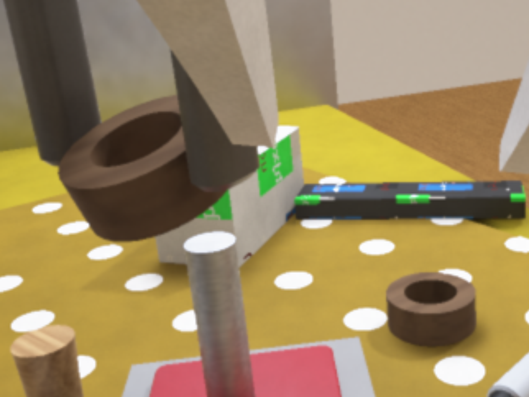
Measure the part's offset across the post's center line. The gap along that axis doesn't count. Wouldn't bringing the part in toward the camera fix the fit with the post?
No
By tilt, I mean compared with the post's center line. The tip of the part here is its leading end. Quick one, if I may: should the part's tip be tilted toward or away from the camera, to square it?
Toward
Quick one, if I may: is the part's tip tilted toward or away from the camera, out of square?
Away
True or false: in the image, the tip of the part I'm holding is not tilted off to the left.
True
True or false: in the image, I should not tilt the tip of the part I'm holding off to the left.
False
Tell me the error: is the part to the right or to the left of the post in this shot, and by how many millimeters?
To the left, 8.5 millimeters
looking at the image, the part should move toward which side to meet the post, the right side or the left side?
the right side
